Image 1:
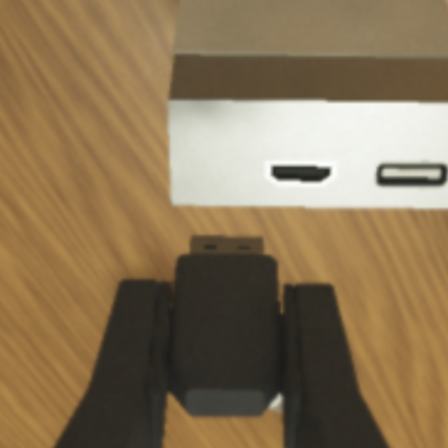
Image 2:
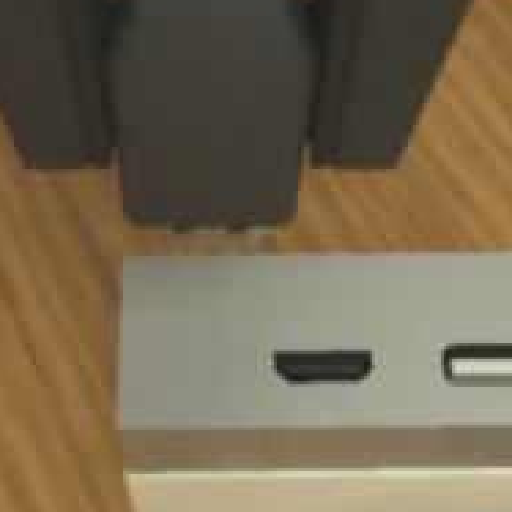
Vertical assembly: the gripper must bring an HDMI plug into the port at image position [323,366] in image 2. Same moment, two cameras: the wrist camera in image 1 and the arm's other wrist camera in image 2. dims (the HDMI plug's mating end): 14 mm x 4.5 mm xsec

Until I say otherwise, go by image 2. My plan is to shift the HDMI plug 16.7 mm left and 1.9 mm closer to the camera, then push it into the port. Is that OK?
No. That move goes the wrong way. Move the HDMI plug 16.7 mm right and 1.9 mm closer to the camera. Then slide it straight in.
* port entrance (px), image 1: (300, 173)
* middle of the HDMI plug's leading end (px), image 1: (226, 244)
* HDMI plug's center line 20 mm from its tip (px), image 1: (226, 308)
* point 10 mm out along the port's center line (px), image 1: (302, 196)
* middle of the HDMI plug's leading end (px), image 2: (209, 229)
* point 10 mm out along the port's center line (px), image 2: (330, 341)
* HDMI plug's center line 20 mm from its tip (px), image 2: (210, 140)
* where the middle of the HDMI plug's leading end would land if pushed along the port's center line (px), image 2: (209, 338)
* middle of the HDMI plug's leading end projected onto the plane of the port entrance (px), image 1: (228, 155)

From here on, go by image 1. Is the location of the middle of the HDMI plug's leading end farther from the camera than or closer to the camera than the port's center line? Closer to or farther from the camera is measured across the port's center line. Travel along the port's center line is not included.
closer

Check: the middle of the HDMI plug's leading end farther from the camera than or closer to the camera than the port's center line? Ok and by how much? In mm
5.6 mm closer
